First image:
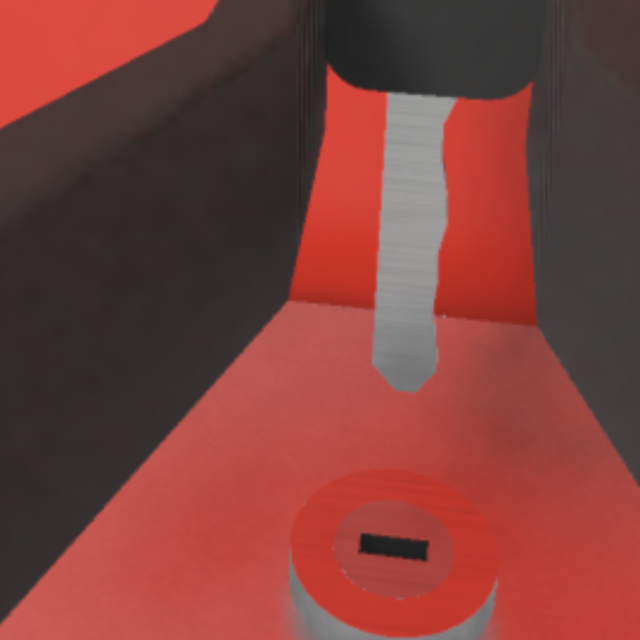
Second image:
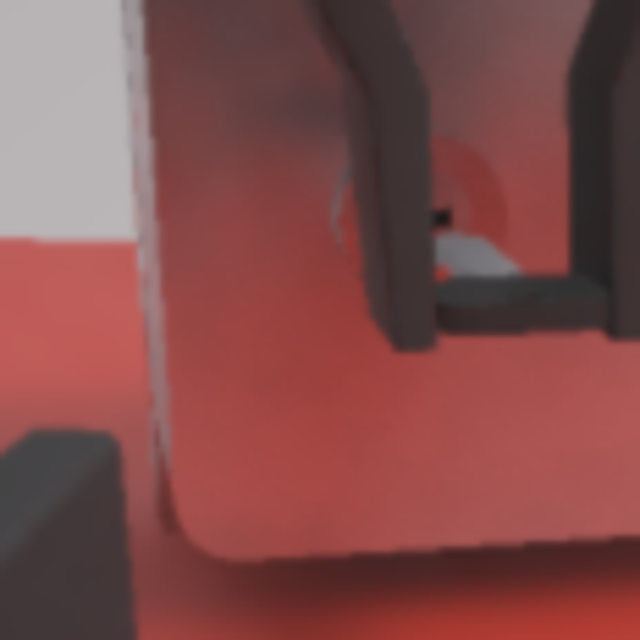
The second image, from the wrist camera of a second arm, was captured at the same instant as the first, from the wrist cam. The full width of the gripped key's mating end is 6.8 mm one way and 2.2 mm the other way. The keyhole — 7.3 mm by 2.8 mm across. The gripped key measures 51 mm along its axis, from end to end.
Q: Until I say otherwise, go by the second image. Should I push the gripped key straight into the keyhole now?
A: Yes. It's lined up and straight, so guide it straight in.
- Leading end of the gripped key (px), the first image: x=405, y=383
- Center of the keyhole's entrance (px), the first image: x=393, y=547
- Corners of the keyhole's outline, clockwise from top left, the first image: x=360, y=532, x=428, y=541, x=427, y=562, x=358, y=553
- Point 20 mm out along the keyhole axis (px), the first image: x=404, y=403
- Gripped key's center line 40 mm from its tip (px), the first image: x=433, y=15
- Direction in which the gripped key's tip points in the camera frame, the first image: [-0.01, 0.90, 0.44]
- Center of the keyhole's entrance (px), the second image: x=423, y=219
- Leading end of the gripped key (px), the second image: x=450, y=244
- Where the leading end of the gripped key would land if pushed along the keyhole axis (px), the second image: x=423, y=219
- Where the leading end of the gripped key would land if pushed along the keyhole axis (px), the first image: x=393, y=547
